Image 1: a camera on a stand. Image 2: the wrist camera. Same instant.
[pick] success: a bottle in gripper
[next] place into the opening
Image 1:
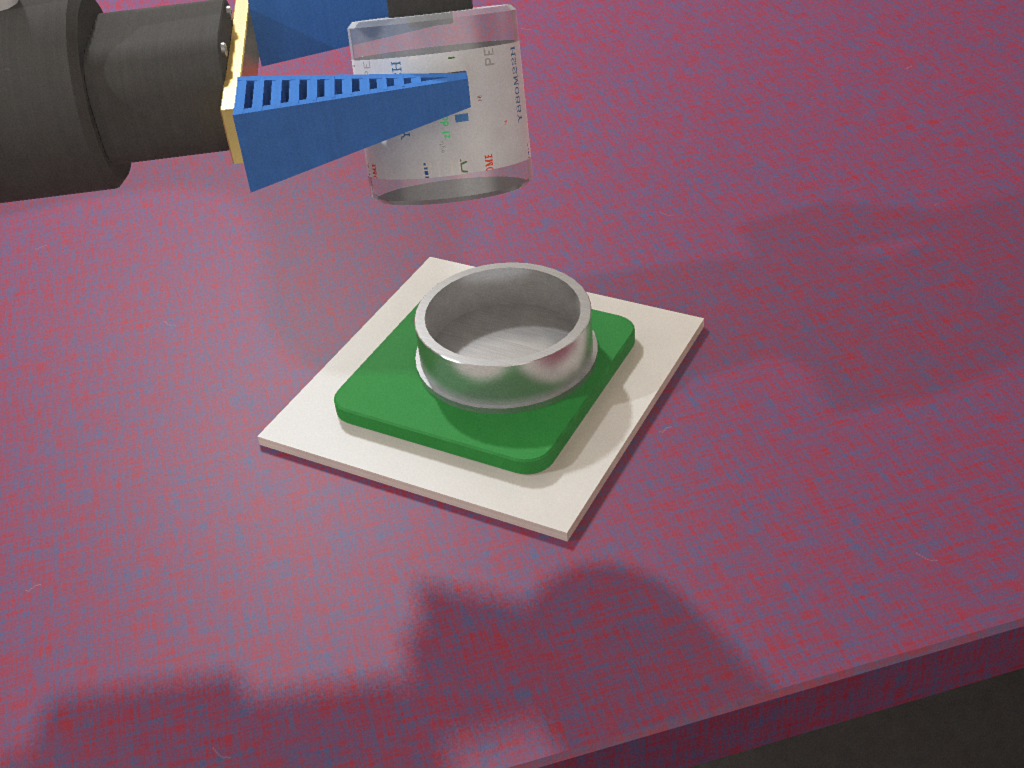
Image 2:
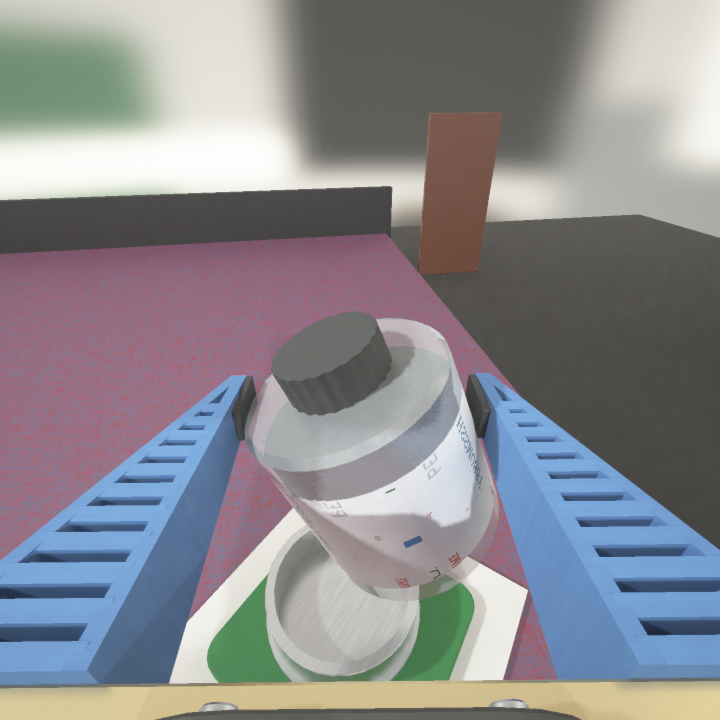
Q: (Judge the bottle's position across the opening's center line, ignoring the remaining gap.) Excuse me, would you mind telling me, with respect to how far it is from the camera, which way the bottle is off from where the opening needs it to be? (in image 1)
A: Too near the camera
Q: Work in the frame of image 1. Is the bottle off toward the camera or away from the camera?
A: toward the camera
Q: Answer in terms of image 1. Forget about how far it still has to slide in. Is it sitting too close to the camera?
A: Yes
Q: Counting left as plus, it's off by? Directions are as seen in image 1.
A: 15.4 mm
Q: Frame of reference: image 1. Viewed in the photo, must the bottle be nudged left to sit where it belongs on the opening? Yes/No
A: No
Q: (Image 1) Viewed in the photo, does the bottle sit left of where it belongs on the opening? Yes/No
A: Yes
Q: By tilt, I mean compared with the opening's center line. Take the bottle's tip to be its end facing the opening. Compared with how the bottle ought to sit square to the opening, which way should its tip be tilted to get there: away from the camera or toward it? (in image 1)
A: Away from the camera
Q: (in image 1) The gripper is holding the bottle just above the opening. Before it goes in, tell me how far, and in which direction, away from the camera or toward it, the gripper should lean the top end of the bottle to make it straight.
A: 21 degrees, toward the camera
